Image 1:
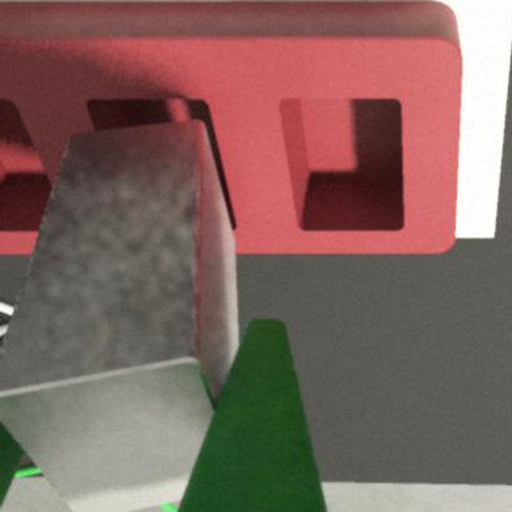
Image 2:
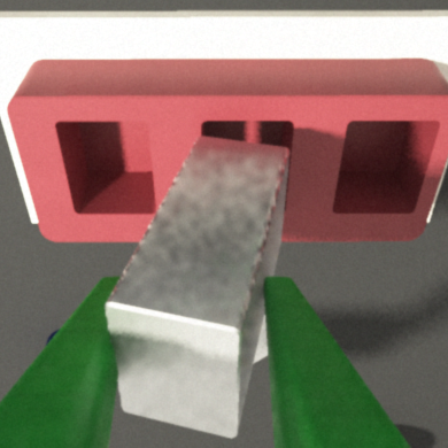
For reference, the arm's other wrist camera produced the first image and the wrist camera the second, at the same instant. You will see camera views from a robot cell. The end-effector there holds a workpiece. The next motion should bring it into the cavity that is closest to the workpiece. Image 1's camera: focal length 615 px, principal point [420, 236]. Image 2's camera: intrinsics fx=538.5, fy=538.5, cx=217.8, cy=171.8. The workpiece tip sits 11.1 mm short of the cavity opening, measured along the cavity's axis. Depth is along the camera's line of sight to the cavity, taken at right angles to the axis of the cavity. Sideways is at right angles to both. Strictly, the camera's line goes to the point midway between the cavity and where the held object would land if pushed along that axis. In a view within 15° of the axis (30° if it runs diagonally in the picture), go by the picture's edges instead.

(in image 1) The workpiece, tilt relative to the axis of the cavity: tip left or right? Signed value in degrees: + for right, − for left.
-13.3

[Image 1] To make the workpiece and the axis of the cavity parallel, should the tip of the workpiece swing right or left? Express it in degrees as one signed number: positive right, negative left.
13.3

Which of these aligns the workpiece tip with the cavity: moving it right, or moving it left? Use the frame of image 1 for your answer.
Left

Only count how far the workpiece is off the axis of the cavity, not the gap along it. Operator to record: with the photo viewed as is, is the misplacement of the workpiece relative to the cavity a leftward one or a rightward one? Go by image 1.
Rightward

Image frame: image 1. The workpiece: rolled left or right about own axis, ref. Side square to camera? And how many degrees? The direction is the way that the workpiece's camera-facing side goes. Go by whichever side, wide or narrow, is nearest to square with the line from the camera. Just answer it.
Left, 19.1°

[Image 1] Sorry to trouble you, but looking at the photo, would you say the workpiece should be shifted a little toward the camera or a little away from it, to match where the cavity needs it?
away

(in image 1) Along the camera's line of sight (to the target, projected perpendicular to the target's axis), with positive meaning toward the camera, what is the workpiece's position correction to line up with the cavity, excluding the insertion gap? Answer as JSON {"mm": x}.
{"mm": -1.3}

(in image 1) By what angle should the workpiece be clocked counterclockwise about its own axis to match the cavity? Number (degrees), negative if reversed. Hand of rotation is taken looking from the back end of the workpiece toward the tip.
0.1

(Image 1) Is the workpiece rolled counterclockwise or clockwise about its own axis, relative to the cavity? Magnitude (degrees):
Clockwise, 0.1°
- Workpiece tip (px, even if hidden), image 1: [160, 194]
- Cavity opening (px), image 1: [166, 170]
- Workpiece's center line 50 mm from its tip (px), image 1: [142, 361]
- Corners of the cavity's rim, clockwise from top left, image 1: [83, 99], [207, 98], [238, 231], [132, 231]
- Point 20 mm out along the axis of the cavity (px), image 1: [138, 217]
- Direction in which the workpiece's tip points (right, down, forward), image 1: [-0.24, -0.64, 0.73]
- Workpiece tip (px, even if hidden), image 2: [240, 192]
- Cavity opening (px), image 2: [245, 170]
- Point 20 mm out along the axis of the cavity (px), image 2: [248, 211]
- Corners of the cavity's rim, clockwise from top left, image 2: [200, 120], [294, 120], [285, 213], [203, 214]
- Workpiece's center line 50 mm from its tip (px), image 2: [197, 313]
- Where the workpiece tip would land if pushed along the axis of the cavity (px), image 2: [239, 170]
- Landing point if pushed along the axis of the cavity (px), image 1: [174, 169]

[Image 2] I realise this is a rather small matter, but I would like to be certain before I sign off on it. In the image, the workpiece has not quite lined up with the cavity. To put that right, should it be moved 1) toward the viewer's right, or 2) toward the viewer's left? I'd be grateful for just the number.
1
